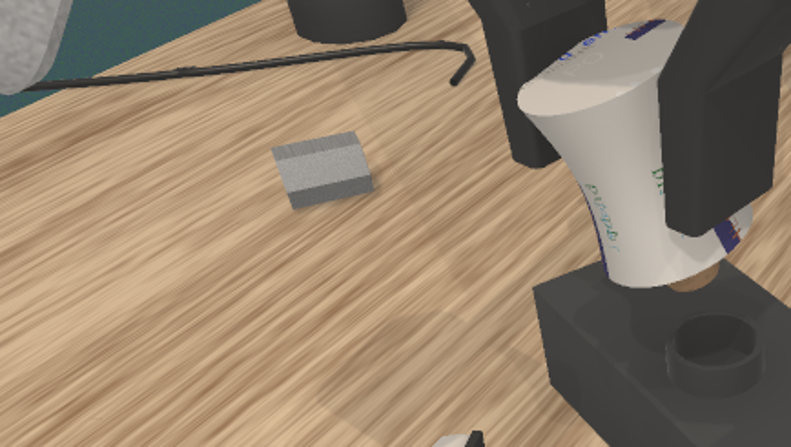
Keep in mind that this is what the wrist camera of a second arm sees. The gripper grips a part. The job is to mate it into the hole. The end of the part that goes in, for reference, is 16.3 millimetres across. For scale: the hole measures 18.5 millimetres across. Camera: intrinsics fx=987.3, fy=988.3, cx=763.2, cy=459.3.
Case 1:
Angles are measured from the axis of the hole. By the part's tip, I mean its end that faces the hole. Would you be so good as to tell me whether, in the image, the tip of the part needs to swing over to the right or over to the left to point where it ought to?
It needs to swing 18° over to the left.

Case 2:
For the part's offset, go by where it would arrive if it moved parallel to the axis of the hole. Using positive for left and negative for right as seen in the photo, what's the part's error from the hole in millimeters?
+3.8 mm

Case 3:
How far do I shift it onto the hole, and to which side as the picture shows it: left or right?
3.8 mm to the right

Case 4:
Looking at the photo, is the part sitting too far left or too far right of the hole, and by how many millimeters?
Too far left, 3.8 mm

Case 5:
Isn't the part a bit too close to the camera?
Yes
